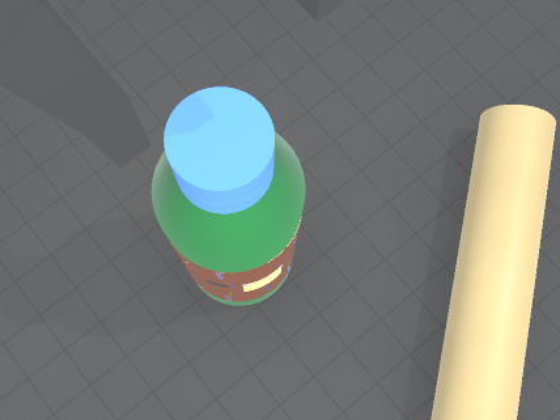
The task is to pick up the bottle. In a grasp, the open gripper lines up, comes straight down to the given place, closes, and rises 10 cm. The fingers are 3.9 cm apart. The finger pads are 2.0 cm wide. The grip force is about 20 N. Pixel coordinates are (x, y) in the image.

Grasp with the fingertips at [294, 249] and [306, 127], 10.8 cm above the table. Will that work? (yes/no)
no
